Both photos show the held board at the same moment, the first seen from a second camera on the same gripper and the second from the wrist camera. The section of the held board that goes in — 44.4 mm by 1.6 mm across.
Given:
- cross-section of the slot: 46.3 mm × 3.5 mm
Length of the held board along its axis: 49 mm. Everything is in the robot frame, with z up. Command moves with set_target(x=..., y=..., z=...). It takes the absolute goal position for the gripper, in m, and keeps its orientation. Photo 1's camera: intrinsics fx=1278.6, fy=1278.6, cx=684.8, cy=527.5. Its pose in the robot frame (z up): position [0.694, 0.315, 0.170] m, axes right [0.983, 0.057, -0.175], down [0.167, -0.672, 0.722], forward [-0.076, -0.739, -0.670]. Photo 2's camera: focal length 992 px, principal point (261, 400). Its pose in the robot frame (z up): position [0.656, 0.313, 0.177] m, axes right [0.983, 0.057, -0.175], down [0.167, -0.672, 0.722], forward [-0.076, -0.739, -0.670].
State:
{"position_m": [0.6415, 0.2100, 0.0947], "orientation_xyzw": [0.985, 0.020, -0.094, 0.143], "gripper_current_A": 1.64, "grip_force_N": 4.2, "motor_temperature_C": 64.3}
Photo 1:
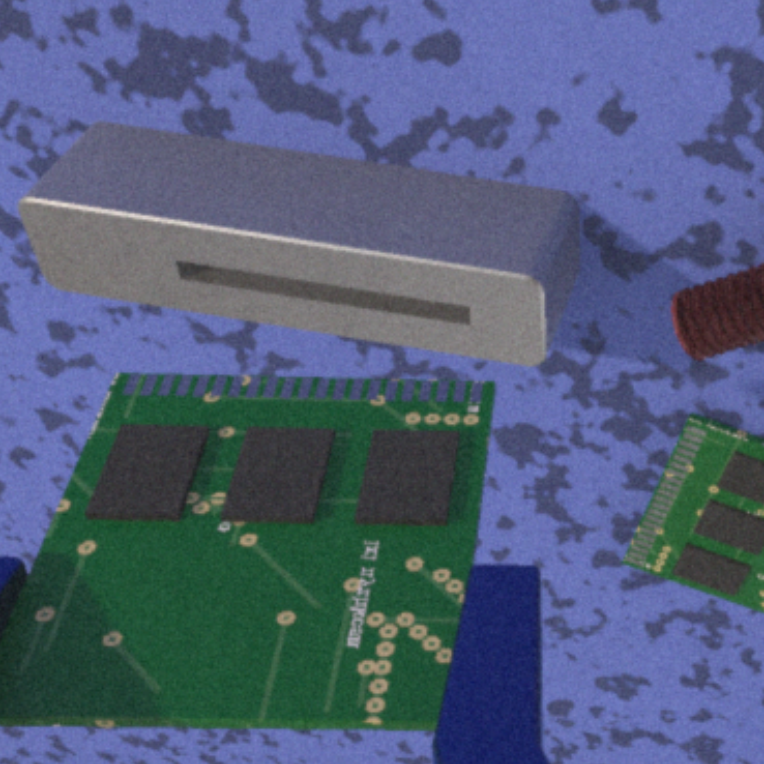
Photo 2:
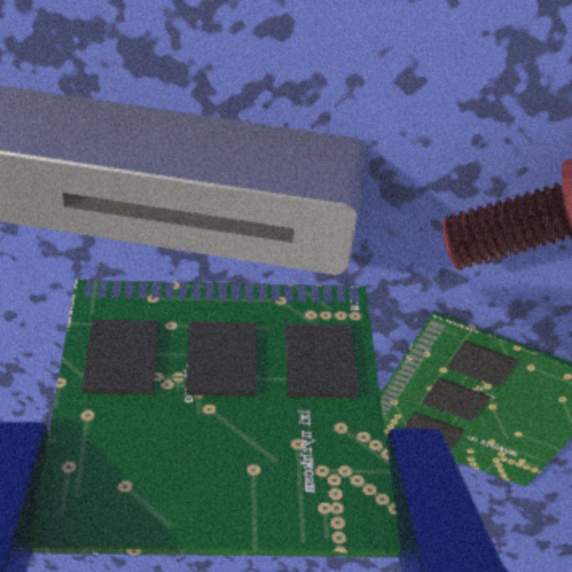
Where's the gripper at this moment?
[0.6415, 0.2100, 0.0947]
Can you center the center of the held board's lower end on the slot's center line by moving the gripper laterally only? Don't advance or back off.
set_target(x=0.6249, y=0.1901, z=0.0947)
